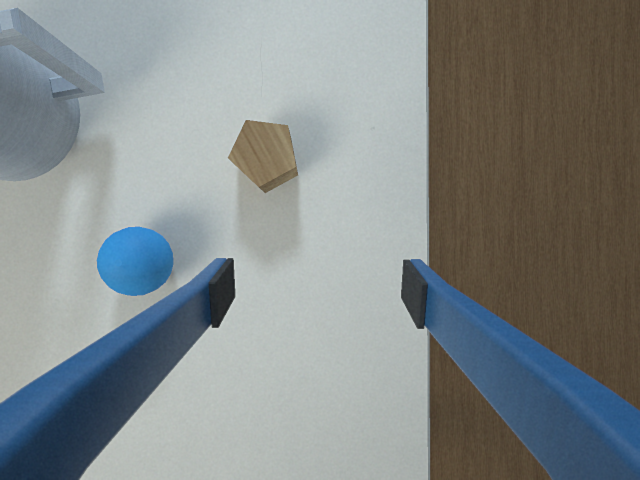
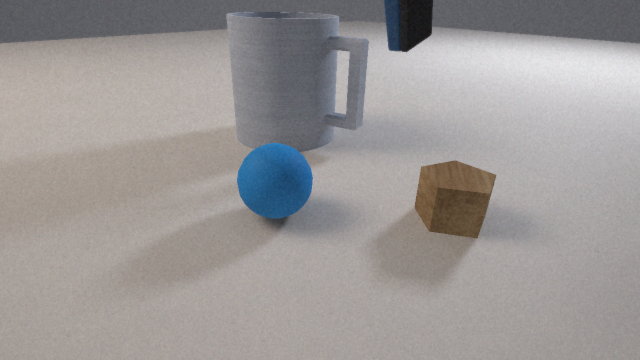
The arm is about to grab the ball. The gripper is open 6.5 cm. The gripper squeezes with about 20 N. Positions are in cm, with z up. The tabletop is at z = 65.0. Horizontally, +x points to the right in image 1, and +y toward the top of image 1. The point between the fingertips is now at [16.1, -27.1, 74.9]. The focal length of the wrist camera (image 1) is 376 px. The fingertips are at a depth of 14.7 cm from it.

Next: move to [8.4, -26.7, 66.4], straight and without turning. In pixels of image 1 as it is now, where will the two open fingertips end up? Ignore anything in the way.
[139, 257] and [244, 258]

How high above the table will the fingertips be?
1.4 cm

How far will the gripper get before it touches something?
About 8.4 cm

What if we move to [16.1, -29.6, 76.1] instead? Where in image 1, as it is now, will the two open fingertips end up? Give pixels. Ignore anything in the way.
[227, 350] and [409, 351]

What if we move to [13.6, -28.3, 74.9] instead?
[169, 306] and [336, 307]
